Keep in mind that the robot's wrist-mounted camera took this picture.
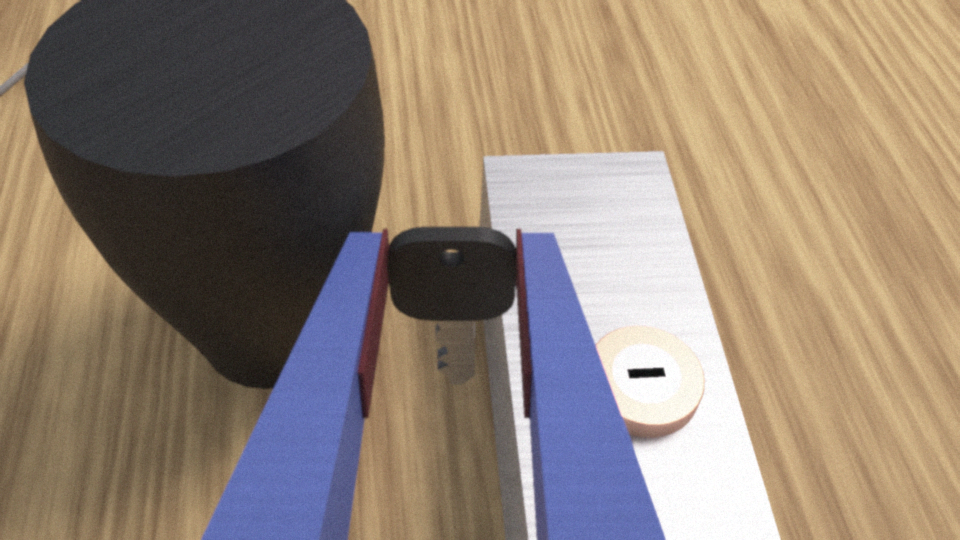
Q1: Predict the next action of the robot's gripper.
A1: Swing the grasped key's rear end 3° to the right, pivoting on its bottom. Twist it 5° anticlockwise, as seen from its rear end. Shift the grasped key 35 mm to the right and 11 mm further from the camera. Then push it straight in.

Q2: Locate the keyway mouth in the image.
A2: x=646, y=373

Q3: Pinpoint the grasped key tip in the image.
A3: x=456, y=379

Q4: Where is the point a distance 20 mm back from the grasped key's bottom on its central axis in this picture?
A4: x=454, y=316

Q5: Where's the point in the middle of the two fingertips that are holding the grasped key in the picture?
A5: x=452, y=249

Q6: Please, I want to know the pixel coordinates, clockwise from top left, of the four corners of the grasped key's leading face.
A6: x=451, y=375, x=462, y=375, x=462, y=384, x=450, y=384

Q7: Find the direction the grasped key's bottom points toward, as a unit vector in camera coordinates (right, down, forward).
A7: [0.00, 0.64, 0.77]

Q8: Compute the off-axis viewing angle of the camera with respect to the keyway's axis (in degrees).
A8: 34°

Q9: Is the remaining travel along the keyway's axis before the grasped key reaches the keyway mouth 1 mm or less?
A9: yes

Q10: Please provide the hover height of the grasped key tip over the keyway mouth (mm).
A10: 0 mm

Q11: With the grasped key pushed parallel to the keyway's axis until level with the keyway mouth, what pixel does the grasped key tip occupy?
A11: x=456, y=380

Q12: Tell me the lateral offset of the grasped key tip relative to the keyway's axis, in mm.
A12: 37 mm
